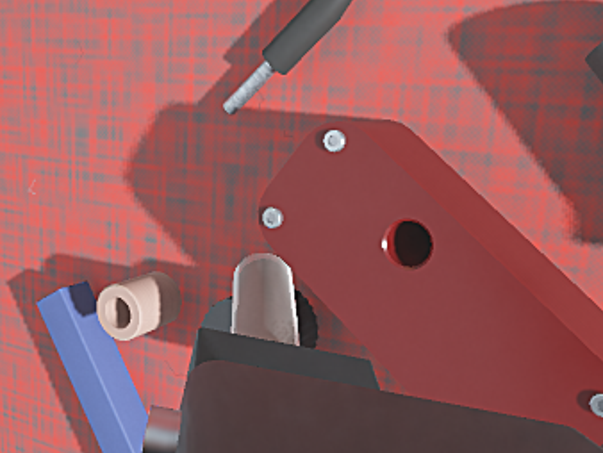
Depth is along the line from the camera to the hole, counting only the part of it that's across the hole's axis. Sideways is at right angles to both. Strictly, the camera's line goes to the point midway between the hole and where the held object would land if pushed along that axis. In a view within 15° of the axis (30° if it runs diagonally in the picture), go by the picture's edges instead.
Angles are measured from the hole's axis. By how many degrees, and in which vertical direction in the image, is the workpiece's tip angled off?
28° up
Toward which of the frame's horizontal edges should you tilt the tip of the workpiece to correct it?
Toward the bottom edge
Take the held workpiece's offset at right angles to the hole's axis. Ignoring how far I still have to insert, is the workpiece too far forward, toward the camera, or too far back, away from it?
It's too far back.
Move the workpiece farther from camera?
No
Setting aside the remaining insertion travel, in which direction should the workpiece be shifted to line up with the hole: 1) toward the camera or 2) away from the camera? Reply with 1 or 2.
1
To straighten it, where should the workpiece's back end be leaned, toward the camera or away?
It should be leaned away from the camera.
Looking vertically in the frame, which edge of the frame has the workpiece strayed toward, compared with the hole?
The top edge
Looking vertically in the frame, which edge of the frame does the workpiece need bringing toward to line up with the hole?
The bottom edge
